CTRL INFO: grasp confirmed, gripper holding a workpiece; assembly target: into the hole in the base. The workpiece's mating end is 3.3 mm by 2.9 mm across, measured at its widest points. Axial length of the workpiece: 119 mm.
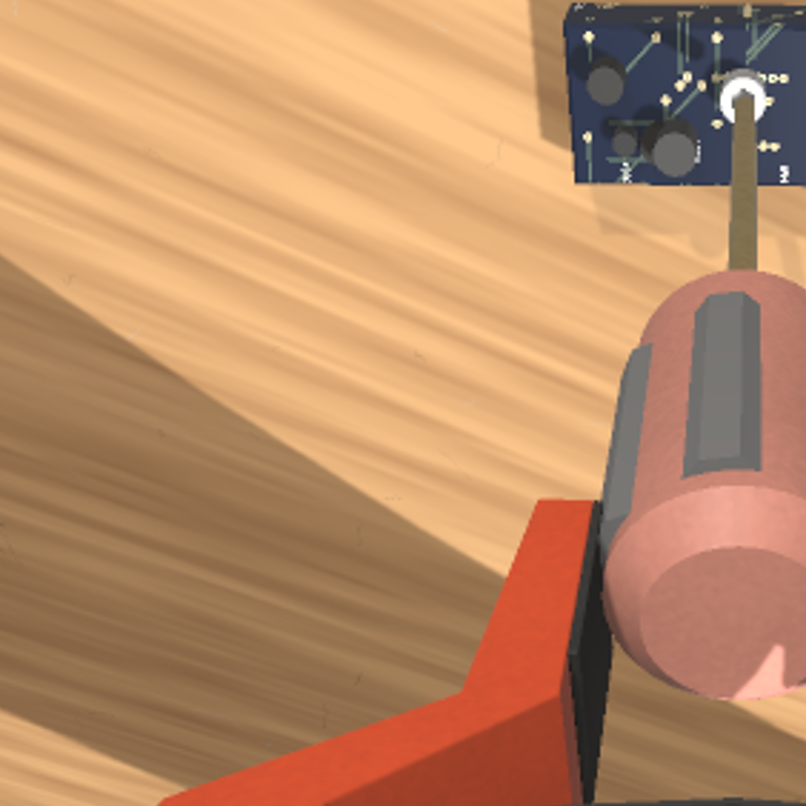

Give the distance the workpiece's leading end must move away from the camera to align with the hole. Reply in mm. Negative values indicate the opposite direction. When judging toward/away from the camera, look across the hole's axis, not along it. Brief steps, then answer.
Tip at (744, 107), hole at (742, 101)
Gap along the axis ≈ 8.8 mm
Pushed straight in, it lands at (745, 88)
Its miss has a component of 13.1 px nearer to the camera
Scale that way ≈ 6.92 px/mm
Offset = 13.1 / 6.92 = 1.9 mm
So: +1.9
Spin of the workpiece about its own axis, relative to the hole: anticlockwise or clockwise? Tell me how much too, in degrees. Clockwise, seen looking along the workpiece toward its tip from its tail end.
Unclear from this view: probably between 7° clockwise and 24° anticlockwise. A closer look or another angle would help.
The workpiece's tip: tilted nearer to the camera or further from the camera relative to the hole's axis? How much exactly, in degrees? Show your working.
Tip at (744, 107)
50 mm back along its center line: (743, 244)
If it were straight, that would be at (743, 244)
The difference has a component of 0.0 px further from the camera
At about 8.45 px/mm, that's 0.0 / 8.45 = 0.0 mm
Its tail end leans asin(0.0 / 50) = 0° that way
So: 0°
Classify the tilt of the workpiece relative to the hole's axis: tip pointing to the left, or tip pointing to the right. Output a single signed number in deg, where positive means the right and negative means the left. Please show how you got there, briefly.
Tip at (744, 107)
50 mm back along its center line: (743, 244)
If it were straight, that would be at (743, 244)
The difference has a component of 0.0 px to the right
At about 8.7 px/mm, that's 0.0 / 8.7 = 0.0 mm
Its tail end leans asin(0.0 / 50) = 0° that way
So: 0
